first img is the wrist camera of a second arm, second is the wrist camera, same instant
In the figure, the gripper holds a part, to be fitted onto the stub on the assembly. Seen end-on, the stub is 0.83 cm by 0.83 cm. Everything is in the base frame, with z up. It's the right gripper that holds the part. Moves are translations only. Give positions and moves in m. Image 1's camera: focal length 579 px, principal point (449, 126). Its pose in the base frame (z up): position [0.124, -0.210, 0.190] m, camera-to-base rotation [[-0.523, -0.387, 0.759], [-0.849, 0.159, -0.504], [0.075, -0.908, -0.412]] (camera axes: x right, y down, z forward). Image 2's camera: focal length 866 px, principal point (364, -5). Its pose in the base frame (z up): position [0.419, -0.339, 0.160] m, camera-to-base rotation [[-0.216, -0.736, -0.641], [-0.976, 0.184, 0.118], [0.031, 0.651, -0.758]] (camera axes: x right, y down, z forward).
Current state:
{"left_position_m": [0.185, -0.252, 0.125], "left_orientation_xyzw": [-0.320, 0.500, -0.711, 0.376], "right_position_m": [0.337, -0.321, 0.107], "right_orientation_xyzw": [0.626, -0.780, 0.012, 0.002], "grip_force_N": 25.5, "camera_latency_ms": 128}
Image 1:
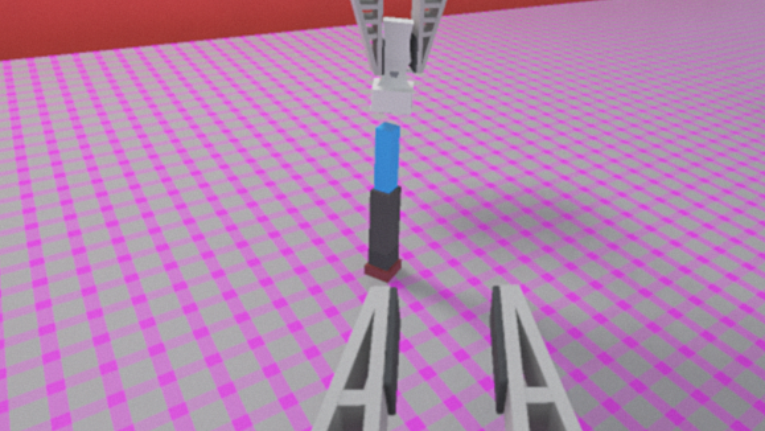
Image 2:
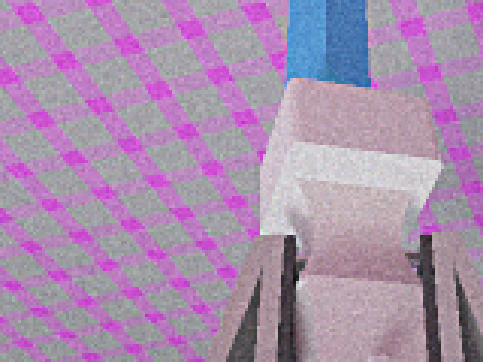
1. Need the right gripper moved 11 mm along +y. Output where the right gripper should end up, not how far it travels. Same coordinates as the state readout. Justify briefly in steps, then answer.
Now at [0.337, -0.321, 0.107]
Move by [0.000, 0.011, 0.000]
x: 0.337 + 0.000 = 0.337
y: -0.321 + 0.011 = -0.310
z: 0.107 + 0.000 = 0.107
Final answer: [0.337, -0.310, 0.107]
